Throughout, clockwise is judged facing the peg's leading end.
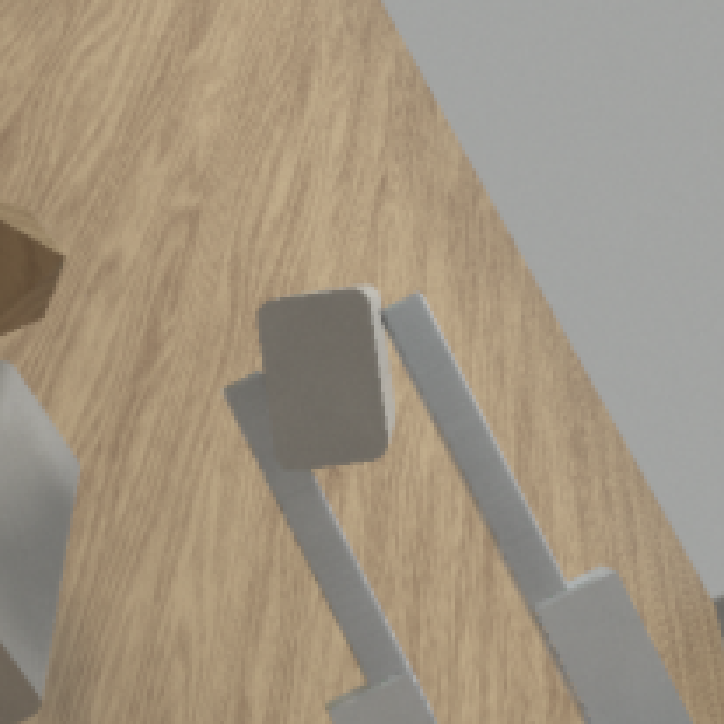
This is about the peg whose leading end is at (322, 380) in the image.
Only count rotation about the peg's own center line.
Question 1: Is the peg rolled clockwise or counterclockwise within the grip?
clockwise

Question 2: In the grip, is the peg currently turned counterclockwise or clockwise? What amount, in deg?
clockwise, 18.8°
